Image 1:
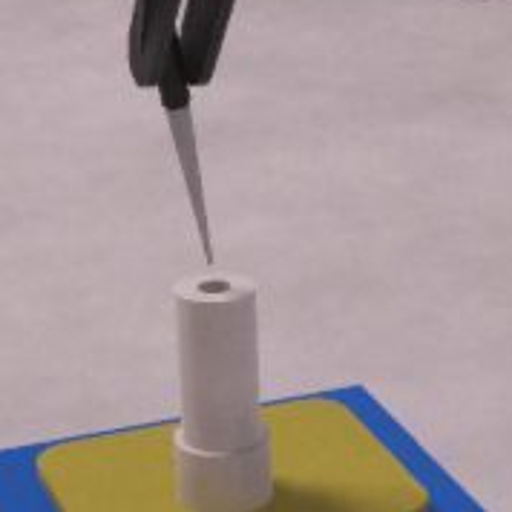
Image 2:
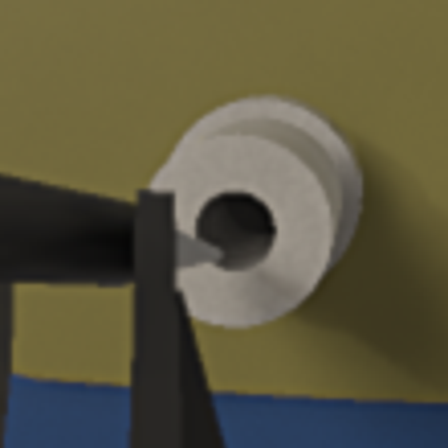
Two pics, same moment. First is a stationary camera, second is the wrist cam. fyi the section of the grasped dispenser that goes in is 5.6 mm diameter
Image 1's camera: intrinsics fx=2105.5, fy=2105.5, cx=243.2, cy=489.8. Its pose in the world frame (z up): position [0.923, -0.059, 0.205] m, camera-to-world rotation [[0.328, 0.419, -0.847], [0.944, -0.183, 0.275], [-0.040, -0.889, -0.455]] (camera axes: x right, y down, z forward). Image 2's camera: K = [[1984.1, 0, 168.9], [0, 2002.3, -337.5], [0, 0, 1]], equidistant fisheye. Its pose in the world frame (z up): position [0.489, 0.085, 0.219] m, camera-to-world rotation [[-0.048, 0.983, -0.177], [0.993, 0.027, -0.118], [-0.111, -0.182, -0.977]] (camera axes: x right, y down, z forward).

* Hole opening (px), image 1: (214, 287)
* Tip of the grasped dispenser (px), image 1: (210, 264)
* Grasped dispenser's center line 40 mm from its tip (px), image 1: (173, 85)
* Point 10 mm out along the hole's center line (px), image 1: (212, 244)
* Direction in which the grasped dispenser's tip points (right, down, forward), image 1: [0.19, 0.91, 0.37]
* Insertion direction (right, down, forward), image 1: [0.04, 0.89, 0.46]
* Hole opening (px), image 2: (235, 231)
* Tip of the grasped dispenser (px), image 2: (216, 255)
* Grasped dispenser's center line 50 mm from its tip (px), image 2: (65, 236)
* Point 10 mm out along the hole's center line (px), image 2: (226, 242)
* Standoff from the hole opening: 6.1 mm
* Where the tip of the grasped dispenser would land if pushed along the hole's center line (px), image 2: (222, 247)
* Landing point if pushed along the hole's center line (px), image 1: (212, 290)
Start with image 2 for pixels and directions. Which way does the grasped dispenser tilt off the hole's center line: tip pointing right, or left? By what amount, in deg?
Right, 7°
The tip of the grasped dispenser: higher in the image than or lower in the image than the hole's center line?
Lower
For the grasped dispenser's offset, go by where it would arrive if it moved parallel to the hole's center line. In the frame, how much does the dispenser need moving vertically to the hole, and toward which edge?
1.6 mm, toward the top edge
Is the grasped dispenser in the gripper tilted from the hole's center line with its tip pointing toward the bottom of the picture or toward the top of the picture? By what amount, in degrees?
Down, 8°
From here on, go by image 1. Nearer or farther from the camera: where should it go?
farther
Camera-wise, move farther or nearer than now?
Farther
